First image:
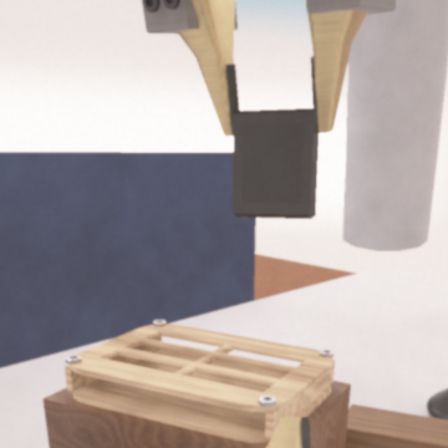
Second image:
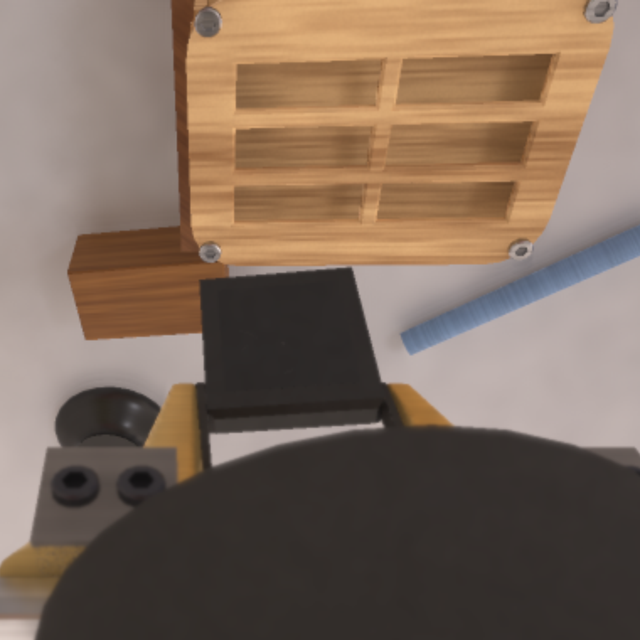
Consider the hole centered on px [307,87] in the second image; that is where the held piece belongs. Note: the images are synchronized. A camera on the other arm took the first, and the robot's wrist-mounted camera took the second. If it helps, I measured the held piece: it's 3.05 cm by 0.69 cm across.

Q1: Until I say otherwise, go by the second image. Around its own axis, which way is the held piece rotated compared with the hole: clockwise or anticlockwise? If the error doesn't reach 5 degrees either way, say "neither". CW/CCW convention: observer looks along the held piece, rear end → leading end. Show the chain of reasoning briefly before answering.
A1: Across its leading end, its midline runs from [206, 287] to [342, 276]
Matched to the hole, that would run from [206, 285] to [342, 278]
So it's rolled about 3° anticlockwise
So: neither

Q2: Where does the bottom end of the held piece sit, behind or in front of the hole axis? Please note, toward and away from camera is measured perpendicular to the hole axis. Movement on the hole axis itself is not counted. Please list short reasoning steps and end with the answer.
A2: The second image: leading end at [274, 281], hole at [307, 87]
The first image: leading end at [273, 218], hole at [228, 378]
Let g be the gap along the axis, d the offset away from the second image's camera, and s the offset to the right in the second image
s ≈ -12.3 mm
In the second image it looks 34.4 mm out along the axis: 0.36 g + 0.93 d + 0.08 s = 34.4
In the first image it looks 59.5 mm out along the axis: 0.93 g + 0.34 d + 0.11 s = 59.5
Solving: g = 60.0 mm, d = 14.8 mm
So: behind

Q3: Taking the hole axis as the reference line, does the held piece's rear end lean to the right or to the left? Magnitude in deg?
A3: 3 degrees right

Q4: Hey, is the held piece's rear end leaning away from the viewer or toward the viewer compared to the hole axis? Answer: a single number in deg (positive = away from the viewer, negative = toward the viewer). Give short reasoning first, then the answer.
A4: If it were straight, the held piece would be seen about 34° from end-on
It's seen about 42° from end-on
Its rear end leans 42 - 34 = 8° away from the viewer, so its leading end points toward the viewer
So: 8

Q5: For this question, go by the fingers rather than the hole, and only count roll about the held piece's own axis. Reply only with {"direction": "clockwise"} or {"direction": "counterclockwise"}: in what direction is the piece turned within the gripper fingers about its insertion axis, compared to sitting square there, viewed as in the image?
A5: {"direction": "counterclockwise"}

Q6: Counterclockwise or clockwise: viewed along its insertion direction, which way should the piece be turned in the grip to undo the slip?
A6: It should be turned clockwise in the grip.

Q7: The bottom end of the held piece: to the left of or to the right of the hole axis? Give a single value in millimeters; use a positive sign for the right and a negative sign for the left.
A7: -12.3
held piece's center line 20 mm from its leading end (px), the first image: [275, 160]
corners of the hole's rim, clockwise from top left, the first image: [183, 374], [197, 366], [274, 381], [262, 391]
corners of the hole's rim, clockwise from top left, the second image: [236, 65], [383, 60], [376, 108], [235, 111]
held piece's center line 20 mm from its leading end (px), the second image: [284, 353]
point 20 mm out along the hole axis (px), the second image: [313, 120]
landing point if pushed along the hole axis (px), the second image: [265, 152]
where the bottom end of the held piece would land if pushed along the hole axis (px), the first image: [268, 369]
